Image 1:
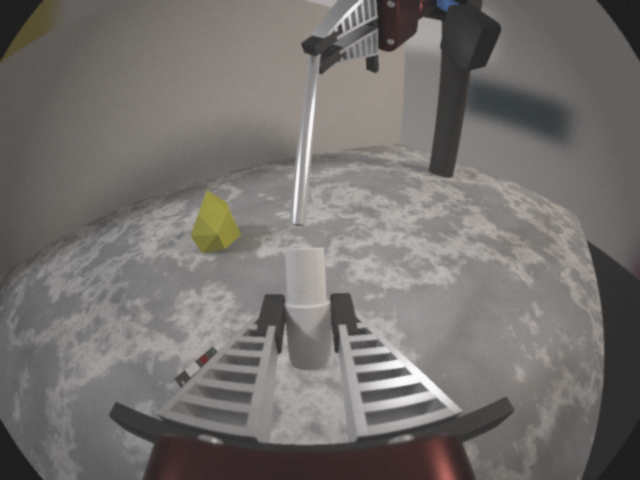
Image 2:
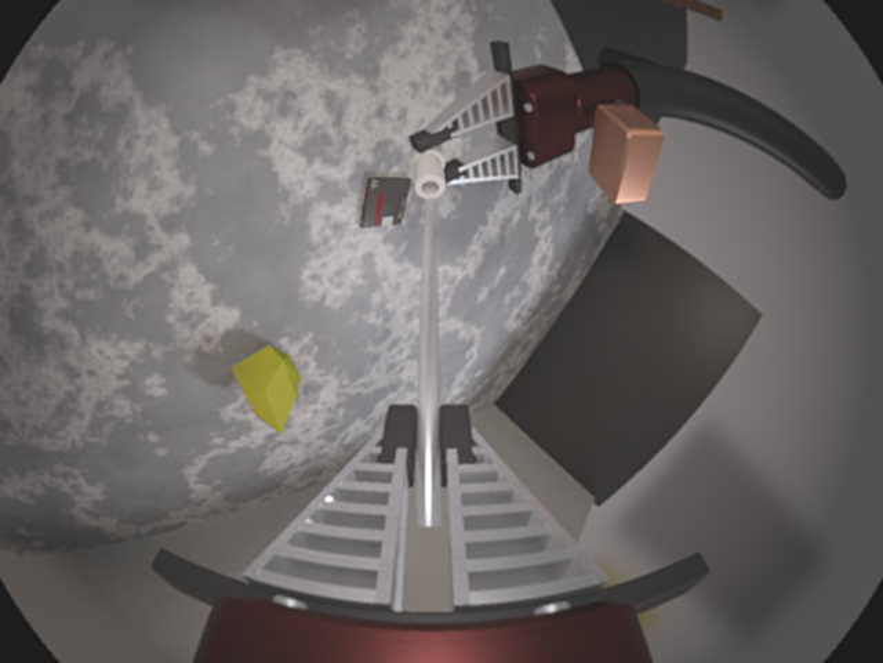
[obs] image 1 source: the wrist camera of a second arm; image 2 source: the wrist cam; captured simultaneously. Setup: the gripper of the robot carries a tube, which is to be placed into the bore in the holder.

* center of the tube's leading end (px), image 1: (298, 225)
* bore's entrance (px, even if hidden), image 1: (304, 248)
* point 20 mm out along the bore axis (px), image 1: (302, 199)
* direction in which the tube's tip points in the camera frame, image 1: [-0.05, 0.99, -0.12]
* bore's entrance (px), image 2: (430, 187)
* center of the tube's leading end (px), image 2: (431, 203)
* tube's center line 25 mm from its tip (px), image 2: (430, 237)
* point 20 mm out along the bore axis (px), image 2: (432, 214)
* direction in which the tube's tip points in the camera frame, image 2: [-0.01, -0.86, 0.51]
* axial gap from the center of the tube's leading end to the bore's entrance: 9.7 mm
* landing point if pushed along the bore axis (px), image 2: (430, 191)
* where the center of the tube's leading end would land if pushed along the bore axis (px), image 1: (299, 249)

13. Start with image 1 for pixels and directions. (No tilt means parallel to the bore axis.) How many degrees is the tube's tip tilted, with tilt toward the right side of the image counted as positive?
-6°

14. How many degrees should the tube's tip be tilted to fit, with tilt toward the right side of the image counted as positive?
6°

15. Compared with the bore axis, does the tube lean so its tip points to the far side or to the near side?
near side
